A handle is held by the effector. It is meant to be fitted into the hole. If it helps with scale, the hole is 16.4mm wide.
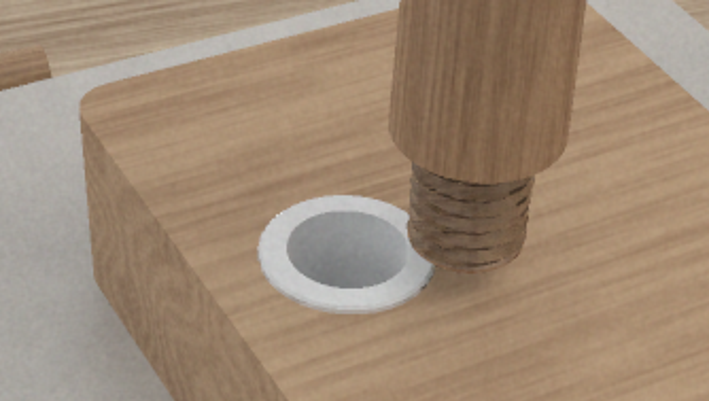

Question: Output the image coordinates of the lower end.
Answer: (465,237)

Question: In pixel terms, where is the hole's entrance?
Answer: (347,248)

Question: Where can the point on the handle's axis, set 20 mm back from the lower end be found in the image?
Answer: (480,108)

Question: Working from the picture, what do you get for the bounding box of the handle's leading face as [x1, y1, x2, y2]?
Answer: [411, 203, 520, 273]

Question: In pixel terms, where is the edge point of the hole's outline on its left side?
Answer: (286,243)

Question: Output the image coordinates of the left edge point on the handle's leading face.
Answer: (410,233)

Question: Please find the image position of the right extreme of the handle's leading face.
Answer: (520,242)

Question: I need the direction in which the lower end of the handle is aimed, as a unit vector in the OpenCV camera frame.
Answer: [-0.05, 0.67, 0.74]

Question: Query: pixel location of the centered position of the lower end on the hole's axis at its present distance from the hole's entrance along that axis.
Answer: (349,222)

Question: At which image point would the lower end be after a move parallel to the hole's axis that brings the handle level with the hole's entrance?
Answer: (462,263)

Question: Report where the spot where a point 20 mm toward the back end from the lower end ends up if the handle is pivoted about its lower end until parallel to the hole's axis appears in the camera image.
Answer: (481,109)

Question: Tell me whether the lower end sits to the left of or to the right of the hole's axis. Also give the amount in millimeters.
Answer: 15.4 mm right

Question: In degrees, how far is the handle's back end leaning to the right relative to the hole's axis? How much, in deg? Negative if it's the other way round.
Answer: 0

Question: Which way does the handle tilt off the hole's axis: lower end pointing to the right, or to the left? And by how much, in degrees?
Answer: 0°

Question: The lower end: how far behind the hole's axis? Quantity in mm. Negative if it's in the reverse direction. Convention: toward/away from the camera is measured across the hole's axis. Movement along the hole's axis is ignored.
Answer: -1.1

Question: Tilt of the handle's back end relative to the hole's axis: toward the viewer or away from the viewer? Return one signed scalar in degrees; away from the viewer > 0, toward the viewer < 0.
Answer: 0
